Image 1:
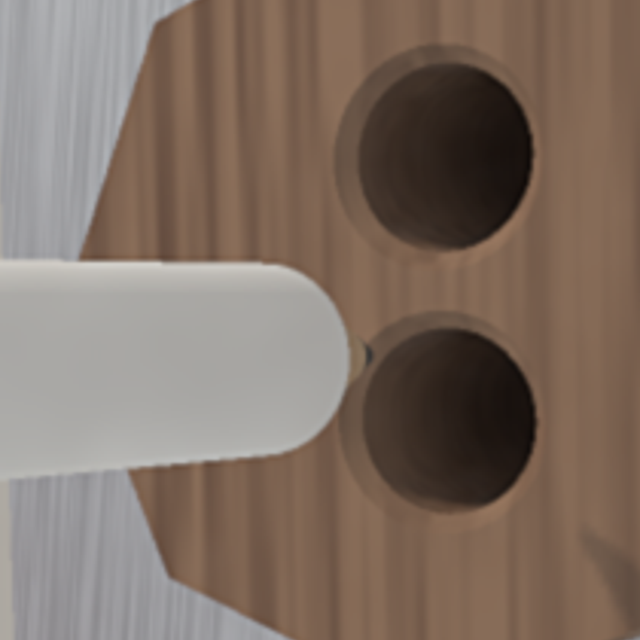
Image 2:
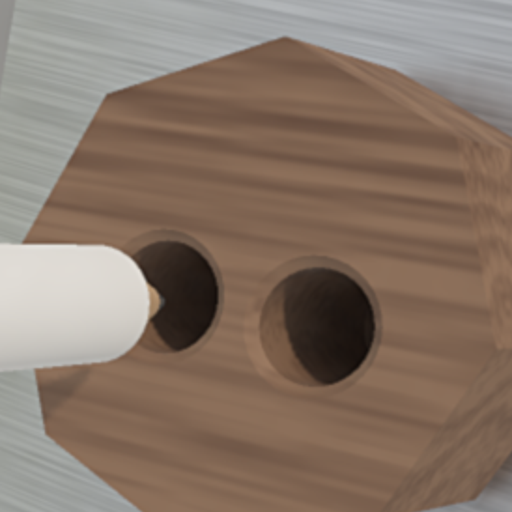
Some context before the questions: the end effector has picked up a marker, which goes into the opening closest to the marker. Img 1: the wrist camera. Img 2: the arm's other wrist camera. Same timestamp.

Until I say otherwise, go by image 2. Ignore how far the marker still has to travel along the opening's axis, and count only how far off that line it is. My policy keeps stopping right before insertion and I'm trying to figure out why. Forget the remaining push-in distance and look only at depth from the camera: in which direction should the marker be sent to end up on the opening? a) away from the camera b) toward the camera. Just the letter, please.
a
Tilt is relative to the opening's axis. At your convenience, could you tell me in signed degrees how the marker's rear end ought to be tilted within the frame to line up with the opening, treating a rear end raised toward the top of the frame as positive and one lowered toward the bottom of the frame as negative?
+2°
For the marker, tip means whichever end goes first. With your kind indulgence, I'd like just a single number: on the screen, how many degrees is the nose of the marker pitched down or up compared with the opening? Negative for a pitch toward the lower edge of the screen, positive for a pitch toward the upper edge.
+2°
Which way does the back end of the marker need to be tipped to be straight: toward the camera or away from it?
The back end needs to be tipped away from the camera.
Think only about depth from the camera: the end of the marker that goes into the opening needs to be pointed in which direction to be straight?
Toward the camera
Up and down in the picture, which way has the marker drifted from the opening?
Down
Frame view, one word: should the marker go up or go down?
up
